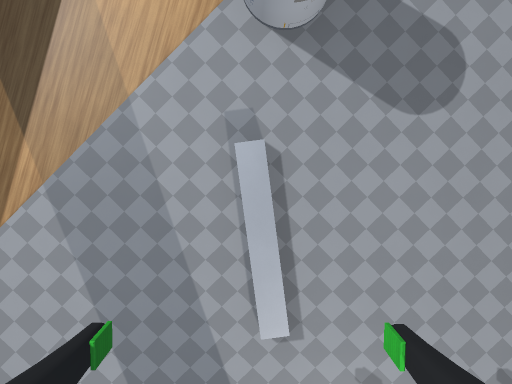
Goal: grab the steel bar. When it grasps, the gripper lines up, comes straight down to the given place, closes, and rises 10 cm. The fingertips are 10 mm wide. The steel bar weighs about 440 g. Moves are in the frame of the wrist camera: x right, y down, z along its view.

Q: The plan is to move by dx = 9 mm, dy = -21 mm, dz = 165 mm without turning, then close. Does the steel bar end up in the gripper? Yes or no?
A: Yes

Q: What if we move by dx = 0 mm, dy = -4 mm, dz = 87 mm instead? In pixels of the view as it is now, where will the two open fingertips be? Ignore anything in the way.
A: (167, 272) and (335, 273)

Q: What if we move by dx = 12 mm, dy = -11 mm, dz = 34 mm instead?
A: (167, 282) and (385, 283)

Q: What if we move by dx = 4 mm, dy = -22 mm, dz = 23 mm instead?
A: (141, 262) and (375, 263)
